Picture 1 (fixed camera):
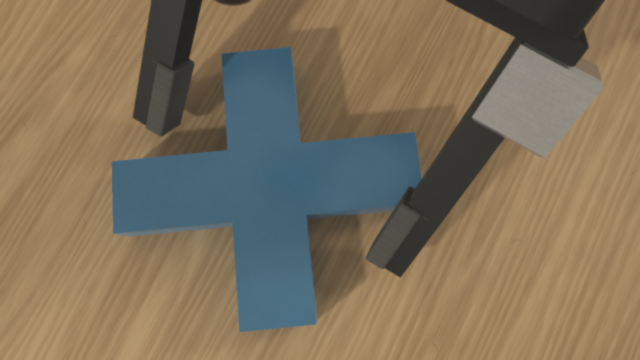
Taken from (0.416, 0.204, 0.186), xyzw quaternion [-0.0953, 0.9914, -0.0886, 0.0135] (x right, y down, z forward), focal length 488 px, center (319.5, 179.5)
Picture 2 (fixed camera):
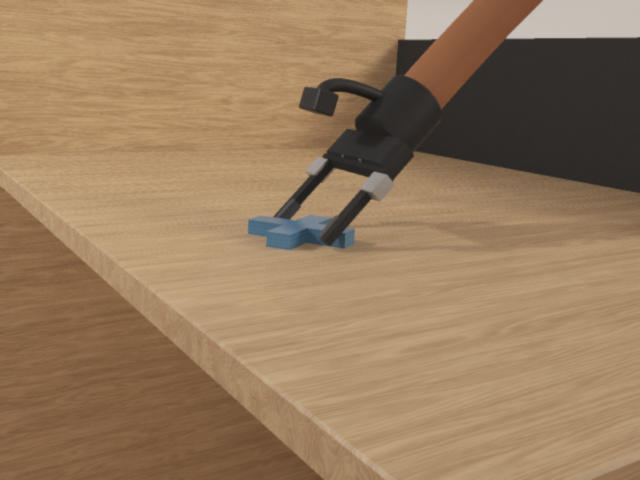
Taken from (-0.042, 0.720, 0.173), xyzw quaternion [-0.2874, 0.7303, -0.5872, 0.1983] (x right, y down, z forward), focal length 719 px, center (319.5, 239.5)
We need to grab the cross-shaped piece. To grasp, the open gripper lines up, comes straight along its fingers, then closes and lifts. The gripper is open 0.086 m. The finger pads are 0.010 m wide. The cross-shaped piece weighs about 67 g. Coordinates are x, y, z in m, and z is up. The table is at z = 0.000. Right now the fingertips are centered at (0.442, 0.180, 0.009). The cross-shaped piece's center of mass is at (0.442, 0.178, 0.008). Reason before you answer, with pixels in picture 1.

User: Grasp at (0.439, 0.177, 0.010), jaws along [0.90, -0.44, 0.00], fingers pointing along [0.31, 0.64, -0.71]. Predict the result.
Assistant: Open fingertips: (186, 114) and (371, 252)
Their height above the table: 0.010 m
Way in: clear.
The fingers overlap it by 0.013 m from their tips.
They meet a corner or a slope.
That's too steep for friction to hold.
Answer: It slips out of the fingers as they lift.
